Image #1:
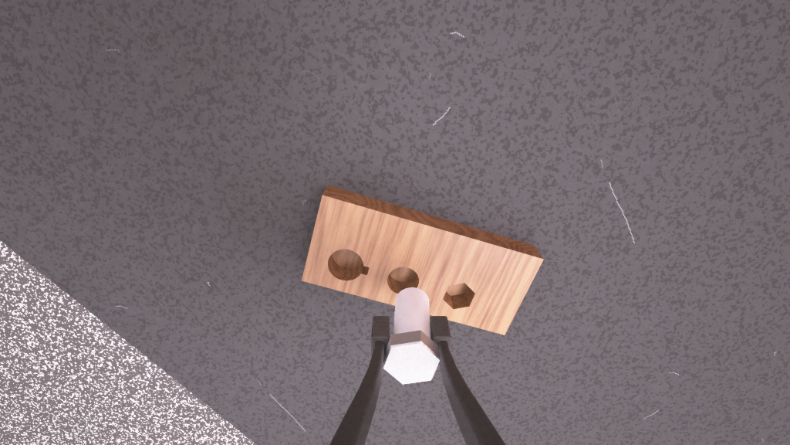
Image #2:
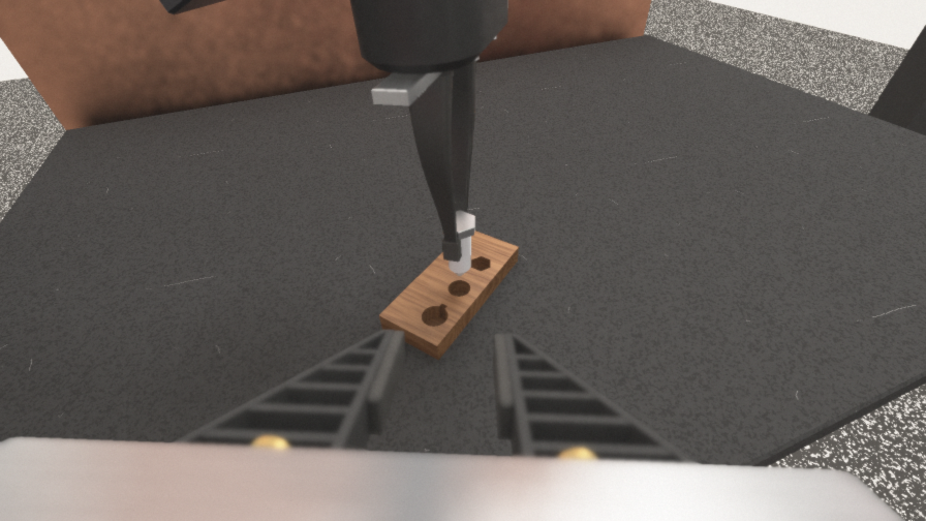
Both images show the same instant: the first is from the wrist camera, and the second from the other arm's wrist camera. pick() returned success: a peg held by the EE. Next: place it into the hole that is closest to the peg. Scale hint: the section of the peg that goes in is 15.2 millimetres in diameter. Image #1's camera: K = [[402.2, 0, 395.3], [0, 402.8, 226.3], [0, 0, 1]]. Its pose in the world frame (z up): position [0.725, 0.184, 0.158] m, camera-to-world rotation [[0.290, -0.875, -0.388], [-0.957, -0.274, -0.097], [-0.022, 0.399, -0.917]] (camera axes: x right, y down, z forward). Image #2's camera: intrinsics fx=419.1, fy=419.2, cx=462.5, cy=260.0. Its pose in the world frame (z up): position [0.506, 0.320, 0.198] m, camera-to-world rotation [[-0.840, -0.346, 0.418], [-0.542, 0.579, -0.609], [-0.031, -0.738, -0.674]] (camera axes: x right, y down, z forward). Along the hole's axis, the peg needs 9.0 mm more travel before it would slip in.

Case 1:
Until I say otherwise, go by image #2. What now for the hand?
Move the peg 1 mm to the left and 4 mm toward the viewer. Then push it straight in.
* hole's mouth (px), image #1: (403, 280)
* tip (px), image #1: (412, 290)
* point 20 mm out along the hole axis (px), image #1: (402, 304)
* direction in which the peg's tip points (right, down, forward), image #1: [0.05, -0.43, 0.90]
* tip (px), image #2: (459, 274)
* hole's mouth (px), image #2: (459, 288)
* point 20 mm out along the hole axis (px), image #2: (458, 267)
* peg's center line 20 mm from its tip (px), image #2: (459, 253)
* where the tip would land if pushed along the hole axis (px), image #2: (460, 283)
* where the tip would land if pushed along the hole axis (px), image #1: (412, 280)
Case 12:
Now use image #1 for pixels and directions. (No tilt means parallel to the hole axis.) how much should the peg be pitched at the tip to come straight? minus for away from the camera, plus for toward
-2°
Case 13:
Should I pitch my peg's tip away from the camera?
Yes.
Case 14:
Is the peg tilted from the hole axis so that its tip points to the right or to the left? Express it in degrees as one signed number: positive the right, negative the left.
+1
